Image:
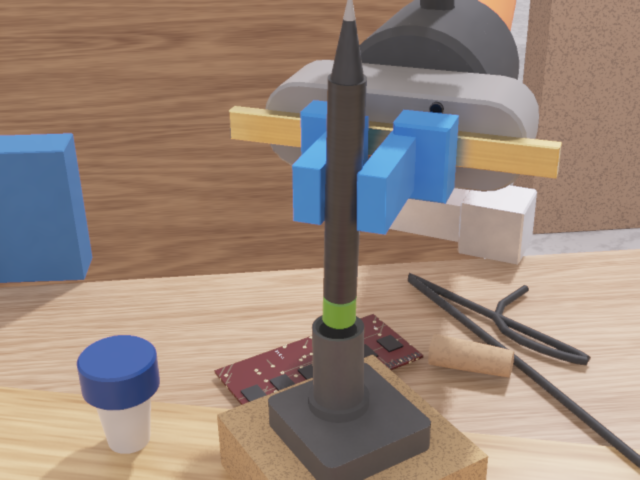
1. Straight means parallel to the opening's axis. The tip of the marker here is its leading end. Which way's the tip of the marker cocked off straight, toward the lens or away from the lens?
Away

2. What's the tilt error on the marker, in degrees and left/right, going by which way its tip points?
2° left
